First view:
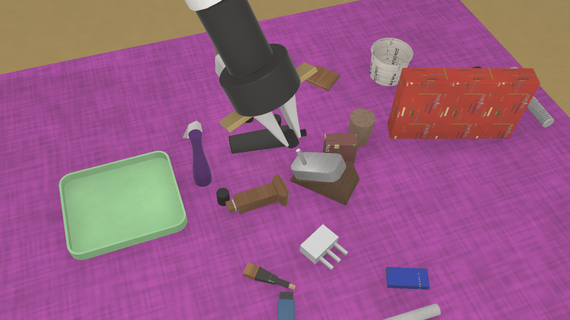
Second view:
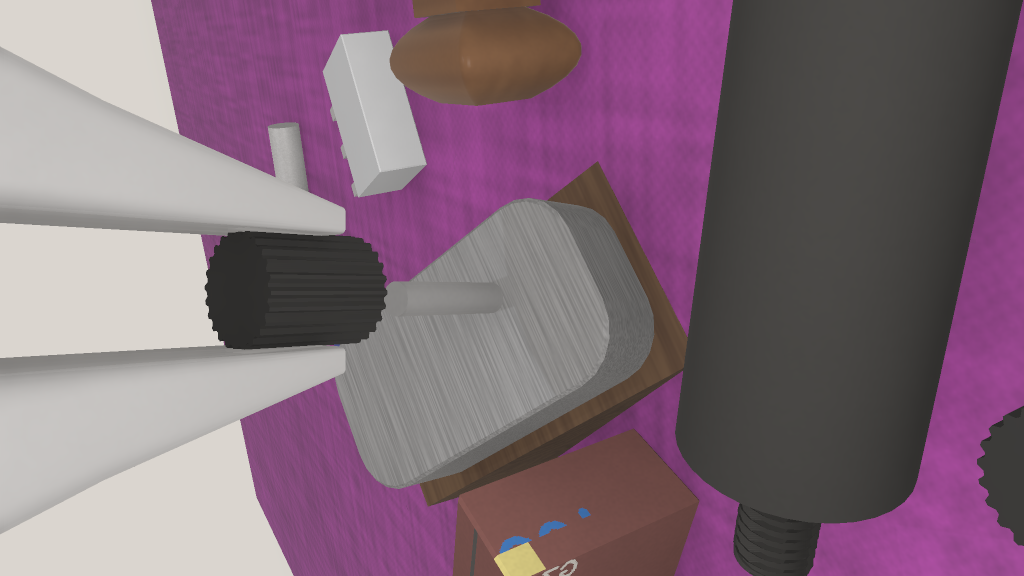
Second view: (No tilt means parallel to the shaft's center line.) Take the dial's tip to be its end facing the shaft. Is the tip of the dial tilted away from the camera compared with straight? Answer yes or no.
no

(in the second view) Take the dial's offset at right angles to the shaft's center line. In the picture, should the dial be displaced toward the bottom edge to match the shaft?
Yes

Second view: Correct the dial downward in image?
Yes

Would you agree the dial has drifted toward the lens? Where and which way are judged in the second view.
Yes

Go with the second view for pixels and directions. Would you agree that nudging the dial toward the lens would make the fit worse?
Yes

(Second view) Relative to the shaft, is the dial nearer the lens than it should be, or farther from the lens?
Nearer
